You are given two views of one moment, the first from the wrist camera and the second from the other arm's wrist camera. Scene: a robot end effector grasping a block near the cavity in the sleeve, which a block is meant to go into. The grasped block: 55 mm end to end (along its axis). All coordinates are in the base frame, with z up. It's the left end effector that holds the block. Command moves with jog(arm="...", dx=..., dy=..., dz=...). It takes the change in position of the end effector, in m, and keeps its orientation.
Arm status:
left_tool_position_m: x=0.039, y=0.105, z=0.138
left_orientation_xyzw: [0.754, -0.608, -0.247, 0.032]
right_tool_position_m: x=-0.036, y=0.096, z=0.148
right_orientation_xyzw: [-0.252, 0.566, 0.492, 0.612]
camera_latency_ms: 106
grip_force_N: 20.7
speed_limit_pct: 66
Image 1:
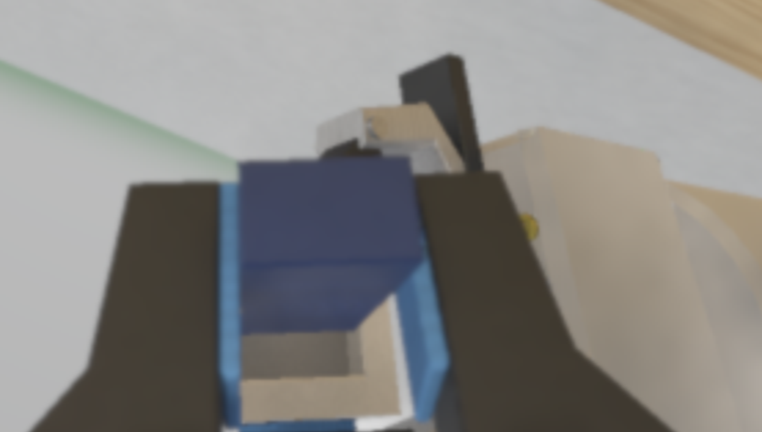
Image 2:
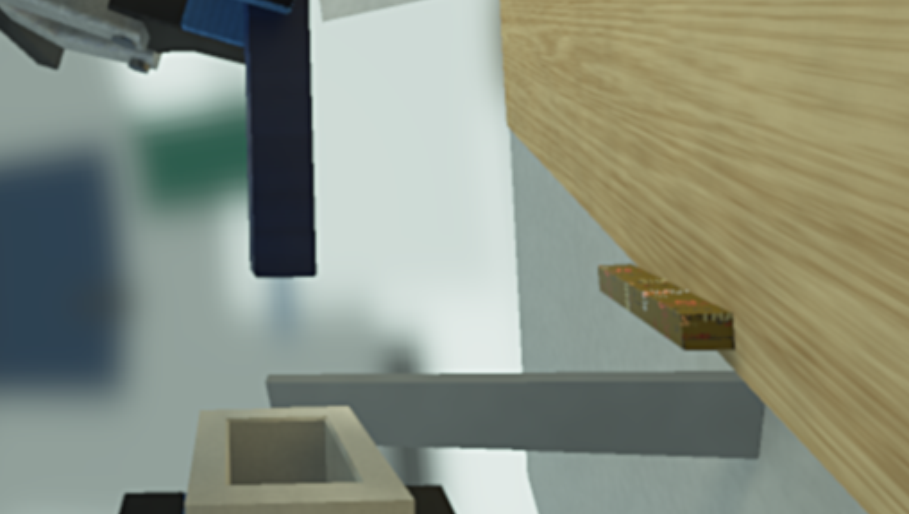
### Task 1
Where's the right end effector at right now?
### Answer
x=-0.036, y=0.096, z=0.148
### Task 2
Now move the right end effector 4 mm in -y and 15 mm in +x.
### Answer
jog(arm="right", dx=0.015, dy=-0.004, dz=0.000)
